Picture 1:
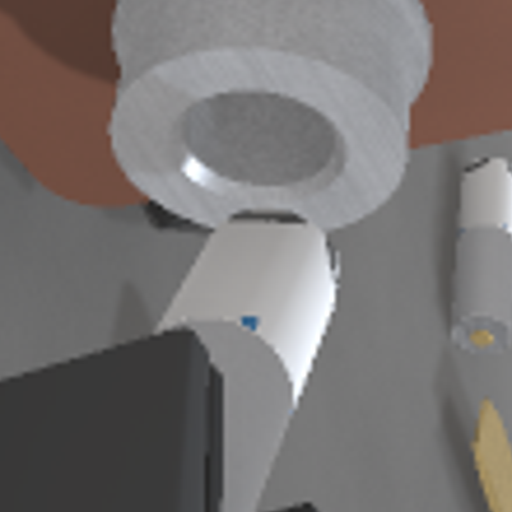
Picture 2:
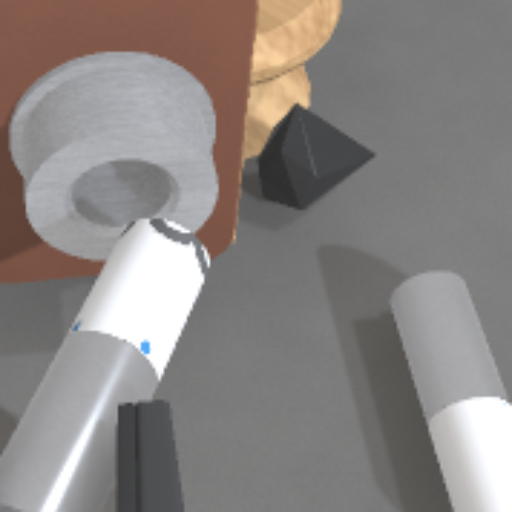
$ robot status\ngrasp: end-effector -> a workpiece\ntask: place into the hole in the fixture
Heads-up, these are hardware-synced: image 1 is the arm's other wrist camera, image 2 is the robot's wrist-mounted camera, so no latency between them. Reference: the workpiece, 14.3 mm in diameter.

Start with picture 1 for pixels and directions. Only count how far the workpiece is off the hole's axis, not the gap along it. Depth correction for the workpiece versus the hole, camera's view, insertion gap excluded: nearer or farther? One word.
nearer
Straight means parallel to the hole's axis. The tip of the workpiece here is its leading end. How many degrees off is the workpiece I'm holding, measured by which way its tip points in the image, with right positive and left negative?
9.9°
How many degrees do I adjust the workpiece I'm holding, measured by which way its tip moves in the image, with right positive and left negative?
-9.9°
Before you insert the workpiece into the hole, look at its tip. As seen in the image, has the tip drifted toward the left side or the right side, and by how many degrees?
The right side, 9.9 degrees
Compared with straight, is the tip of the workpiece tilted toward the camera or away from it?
The tip is tilted 26.1° away from the camera.
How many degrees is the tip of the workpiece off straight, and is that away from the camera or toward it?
26.1°, away from the camera
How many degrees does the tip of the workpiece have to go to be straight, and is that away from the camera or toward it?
26.1°, toward the camera
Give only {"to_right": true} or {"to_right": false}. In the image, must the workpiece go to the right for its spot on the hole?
{"to_right": false}
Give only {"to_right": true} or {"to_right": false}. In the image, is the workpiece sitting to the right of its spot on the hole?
{"to_right": true}
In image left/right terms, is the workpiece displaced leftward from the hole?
No
